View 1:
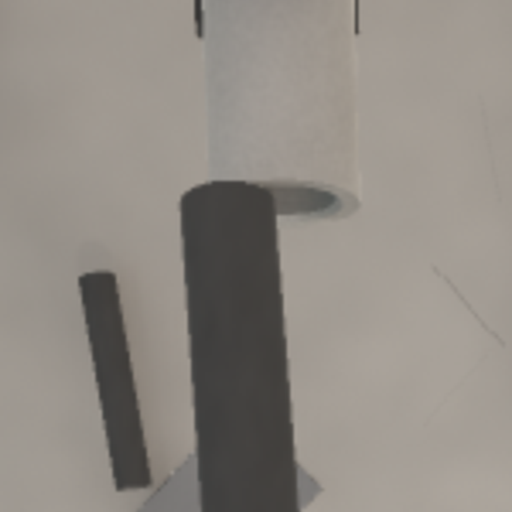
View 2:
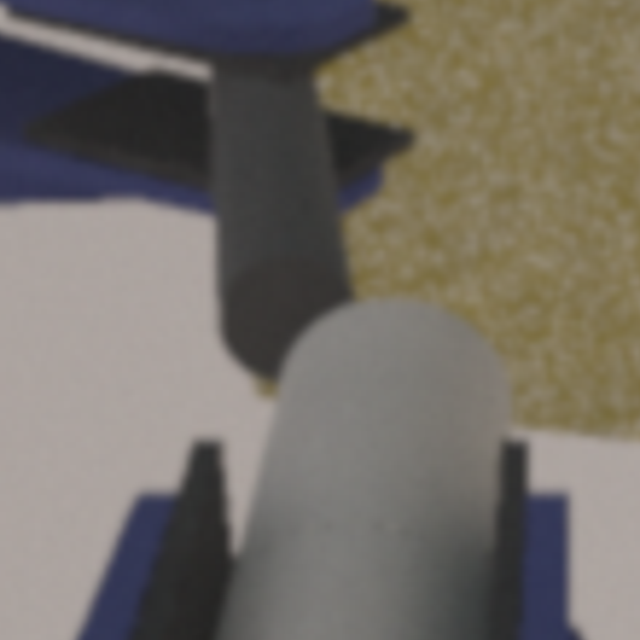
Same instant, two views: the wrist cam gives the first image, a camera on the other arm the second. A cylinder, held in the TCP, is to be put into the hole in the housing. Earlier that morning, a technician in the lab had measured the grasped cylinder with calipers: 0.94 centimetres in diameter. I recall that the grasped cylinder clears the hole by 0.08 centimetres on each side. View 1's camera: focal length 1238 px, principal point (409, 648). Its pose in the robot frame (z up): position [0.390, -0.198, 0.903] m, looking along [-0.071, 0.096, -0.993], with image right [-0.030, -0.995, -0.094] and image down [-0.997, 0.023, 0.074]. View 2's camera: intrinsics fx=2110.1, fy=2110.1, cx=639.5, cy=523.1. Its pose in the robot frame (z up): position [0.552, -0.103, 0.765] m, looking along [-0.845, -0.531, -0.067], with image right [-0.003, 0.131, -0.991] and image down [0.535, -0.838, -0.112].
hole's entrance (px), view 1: (284, 204)
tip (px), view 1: (227, 203)
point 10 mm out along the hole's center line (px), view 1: (287, 301)
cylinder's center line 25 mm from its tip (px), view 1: (246, 450)
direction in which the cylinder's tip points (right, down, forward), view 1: [-0.09, -0.99, 0.11]
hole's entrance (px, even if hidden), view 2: (396, 402)
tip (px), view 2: (288, 320)
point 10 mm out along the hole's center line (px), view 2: (406, 334)
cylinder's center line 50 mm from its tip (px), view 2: (264, 91)
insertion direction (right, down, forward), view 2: [0.02, 0.54, -0.84]
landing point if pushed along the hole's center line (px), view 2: (285, 334)
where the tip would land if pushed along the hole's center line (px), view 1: (226, 183)
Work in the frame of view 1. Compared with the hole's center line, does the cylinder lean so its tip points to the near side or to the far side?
far side
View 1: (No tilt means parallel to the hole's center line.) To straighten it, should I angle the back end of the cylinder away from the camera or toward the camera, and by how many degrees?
Away from the camera, 9 degrees
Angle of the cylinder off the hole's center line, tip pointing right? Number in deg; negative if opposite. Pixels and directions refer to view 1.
-2
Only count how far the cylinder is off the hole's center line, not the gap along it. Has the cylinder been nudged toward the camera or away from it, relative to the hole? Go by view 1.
Toward it
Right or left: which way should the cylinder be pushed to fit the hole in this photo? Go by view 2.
It should be pushed to the right.
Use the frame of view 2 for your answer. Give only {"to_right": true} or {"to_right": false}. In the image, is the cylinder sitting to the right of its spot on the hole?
{"to_right": false}
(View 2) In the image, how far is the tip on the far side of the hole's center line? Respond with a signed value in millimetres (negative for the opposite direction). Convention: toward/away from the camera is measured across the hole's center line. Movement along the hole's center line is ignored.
-3.4
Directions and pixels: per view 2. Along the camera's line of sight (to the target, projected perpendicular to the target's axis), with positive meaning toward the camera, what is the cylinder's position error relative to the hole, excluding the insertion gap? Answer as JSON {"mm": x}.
{"mm": 3.4}
